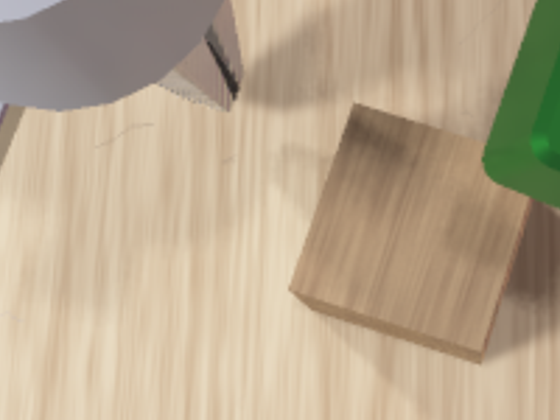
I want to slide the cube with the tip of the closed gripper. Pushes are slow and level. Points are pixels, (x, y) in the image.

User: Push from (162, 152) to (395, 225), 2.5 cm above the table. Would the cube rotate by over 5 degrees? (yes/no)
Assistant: no
